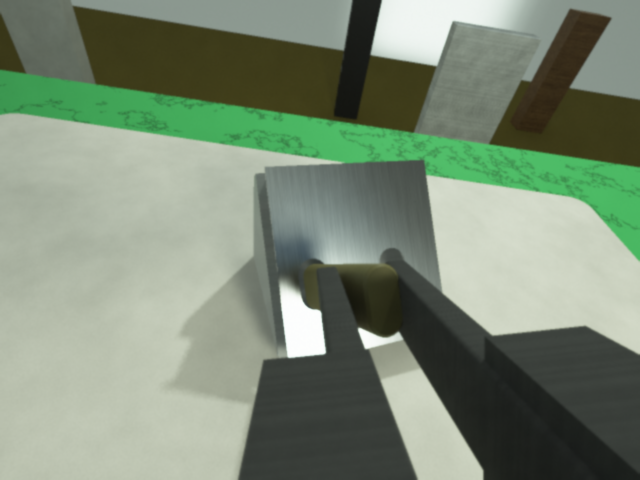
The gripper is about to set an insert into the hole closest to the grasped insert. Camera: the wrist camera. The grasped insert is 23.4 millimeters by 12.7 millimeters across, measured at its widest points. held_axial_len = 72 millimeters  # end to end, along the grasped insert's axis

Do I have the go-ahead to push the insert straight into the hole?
Yes. It's lined up and straight, so push it straight in.
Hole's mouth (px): [314, 284]
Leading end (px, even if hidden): [316, 286]
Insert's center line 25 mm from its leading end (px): [332, 290]
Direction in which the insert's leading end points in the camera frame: [-0.31, 0.06, 0.95]
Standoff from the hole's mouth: 0.2 mm
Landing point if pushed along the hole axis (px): [316, 286]
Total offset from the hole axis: 1.4 mm
